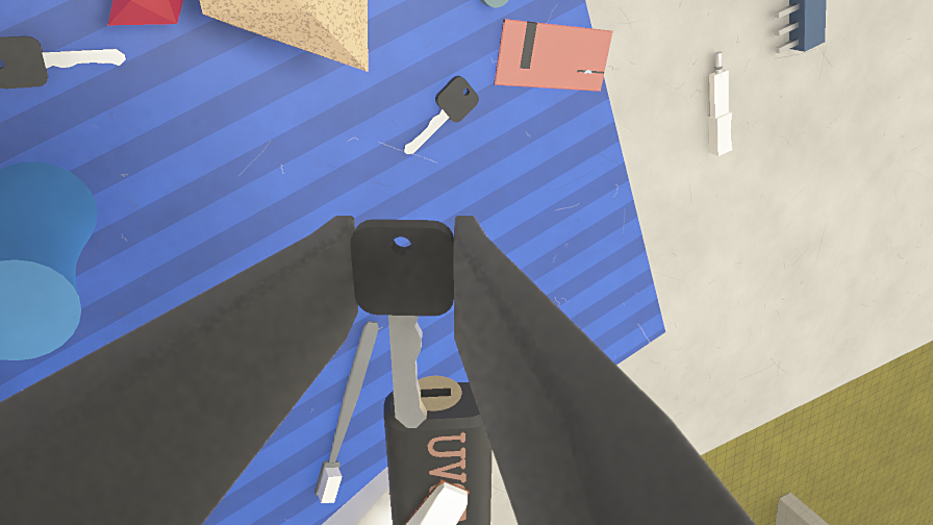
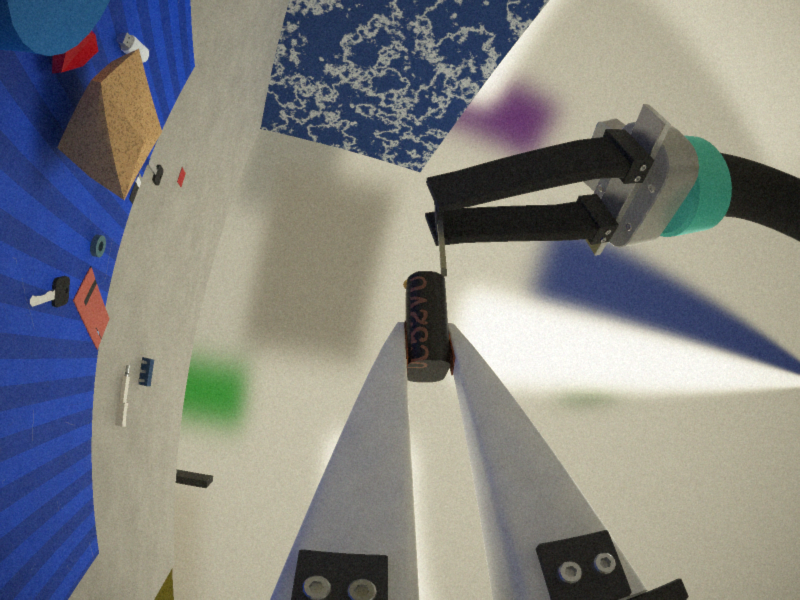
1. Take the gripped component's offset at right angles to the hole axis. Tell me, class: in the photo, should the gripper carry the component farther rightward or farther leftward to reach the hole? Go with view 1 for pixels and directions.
It should carry it farther rightward.
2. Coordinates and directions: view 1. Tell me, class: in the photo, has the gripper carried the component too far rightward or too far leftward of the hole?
It has carried it too far leftward.
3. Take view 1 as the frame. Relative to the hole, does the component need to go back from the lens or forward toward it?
Back from the lens, 10.9 mm.
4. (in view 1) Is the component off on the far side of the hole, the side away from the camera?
No
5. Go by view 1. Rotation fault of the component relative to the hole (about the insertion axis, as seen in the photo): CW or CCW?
CW
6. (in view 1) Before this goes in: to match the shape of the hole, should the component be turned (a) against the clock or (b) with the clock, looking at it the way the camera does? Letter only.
a
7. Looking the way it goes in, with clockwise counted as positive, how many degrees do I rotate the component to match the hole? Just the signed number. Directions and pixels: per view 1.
-7
